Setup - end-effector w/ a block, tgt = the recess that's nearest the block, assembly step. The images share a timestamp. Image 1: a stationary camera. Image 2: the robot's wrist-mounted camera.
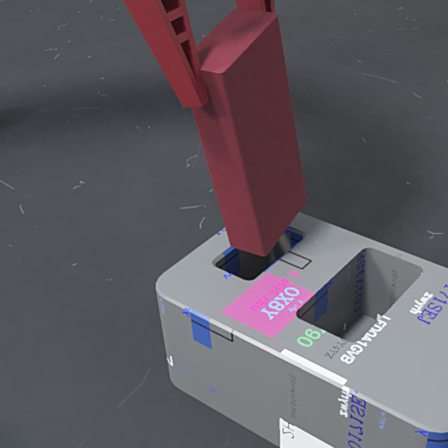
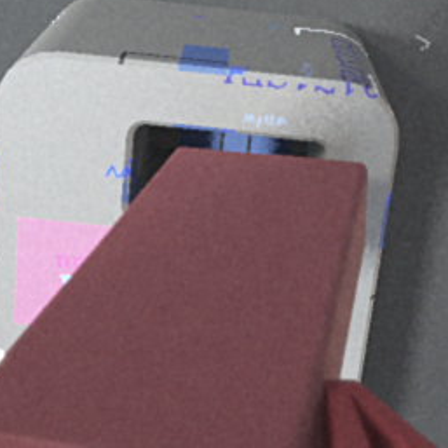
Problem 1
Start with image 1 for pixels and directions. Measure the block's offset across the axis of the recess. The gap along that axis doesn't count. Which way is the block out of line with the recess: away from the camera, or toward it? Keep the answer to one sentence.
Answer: It is out of line away from the camera.

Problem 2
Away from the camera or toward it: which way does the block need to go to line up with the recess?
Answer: toward

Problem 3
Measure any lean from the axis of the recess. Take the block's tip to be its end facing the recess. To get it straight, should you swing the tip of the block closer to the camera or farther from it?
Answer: closer

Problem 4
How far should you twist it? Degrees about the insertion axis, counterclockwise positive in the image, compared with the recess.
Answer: -6

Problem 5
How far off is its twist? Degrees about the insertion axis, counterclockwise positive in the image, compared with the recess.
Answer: +6

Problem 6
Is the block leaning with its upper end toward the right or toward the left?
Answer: Its upper end is leaning toward the left.

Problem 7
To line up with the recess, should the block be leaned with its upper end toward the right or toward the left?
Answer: Its upper end should be leaned toward the right.

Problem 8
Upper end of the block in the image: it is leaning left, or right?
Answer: left

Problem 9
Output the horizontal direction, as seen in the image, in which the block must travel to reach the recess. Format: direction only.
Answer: left

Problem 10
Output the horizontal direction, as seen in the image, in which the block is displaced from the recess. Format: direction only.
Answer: right
